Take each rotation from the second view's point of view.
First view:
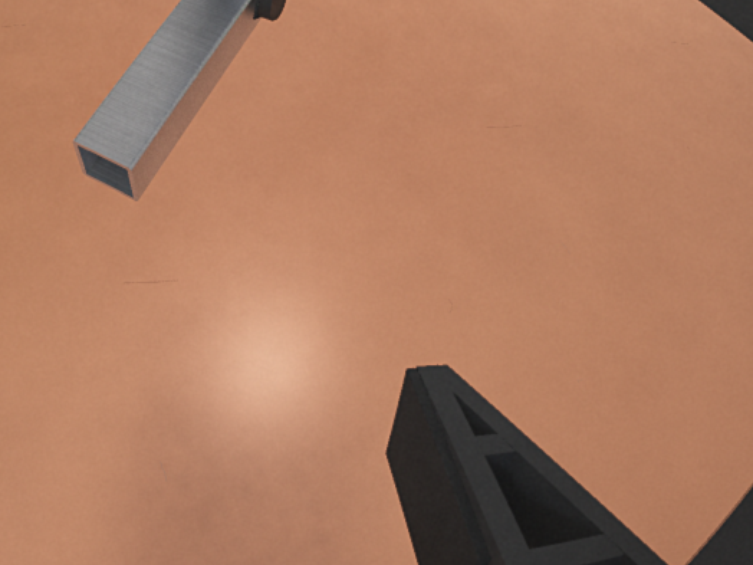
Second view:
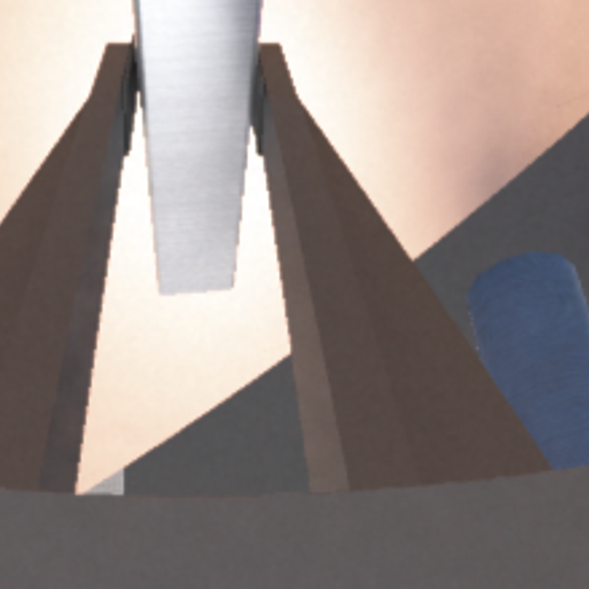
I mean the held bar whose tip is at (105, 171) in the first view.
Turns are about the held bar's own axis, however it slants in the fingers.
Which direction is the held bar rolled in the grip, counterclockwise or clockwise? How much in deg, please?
Counterclockwise, 5°
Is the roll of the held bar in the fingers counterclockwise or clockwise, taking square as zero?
Counterclockwise
